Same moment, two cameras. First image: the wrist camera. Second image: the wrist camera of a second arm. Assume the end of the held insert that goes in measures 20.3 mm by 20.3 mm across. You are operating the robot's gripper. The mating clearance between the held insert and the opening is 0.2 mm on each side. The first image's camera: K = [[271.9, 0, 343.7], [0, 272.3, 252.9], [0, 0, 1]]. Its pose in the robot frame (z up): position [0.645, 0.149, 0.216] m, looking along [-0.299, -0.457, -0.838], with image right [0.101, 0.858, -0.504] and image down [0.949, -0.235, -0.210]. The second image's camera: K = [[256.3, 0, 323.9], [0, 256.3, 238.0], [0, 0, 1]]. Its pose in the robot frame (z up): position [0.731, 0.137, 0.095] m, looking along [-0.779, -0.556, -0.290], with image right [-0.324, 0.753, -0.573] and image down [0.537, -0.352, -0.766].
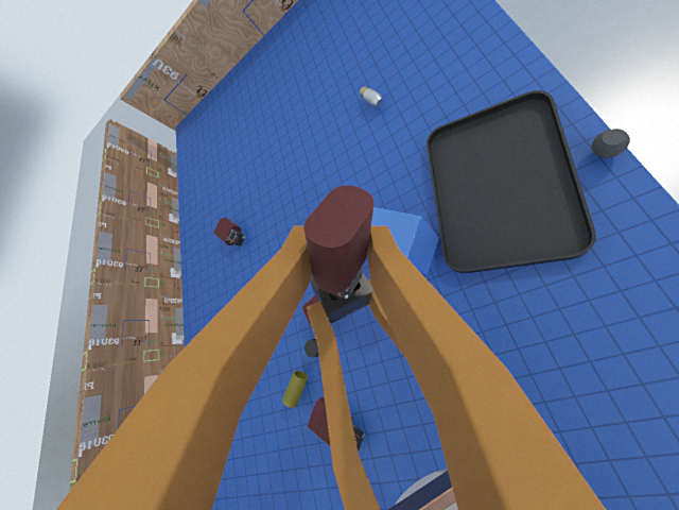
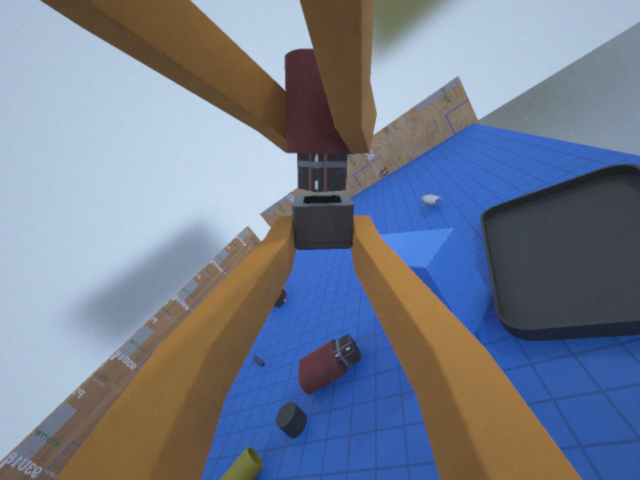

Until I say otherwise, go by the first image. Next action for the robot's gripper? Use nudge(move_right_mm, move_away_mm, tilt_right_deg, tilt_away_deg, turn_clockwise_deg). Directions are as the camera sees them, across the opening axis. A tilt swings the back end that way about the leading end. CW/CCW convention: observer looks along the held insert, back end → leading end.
nudge(-0.5, 1.8, 0, -4, 32)
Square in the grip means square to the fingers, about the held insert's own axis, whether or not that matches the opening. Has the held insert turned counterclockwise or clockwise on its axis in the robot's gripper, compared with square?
clockwise
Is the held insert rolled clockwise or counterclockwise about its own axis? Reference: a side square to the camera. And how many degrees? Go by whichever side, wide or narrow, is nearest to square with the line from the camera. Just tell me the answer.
clockwise, 31 degrees
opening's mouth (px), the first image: (340, 281)
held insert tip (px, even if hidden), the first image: (340, 279)
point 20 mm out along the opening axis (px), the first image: (339, 266)
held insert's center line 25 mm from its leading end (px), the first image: (340, 257)
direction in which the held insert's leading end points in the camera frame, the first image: [-0.01, 0.56, 0.83]
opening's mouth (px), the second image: (322, 199)
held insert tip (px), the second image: (321, 189)
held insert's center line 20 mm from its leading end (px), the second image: (322, 149)
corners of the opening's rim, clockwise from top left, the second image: (304, 195), (339, 195), (342, 202), (302, 203)
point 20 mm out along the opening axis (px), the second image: (321, 161)
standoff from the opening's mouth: 5.7 mm
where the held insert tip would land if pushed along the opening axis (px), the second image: (321, 199)
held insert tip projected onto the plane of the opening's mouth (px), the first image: (341, 283)
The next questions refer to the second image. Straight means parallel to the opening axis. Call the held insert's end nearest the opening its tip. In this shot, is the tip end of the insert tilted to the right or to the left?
It's tilted to the left.
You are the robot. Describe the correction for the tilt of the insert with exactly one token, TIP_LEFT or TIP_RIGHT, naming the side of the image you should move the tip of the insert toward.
TIP_RIGHT
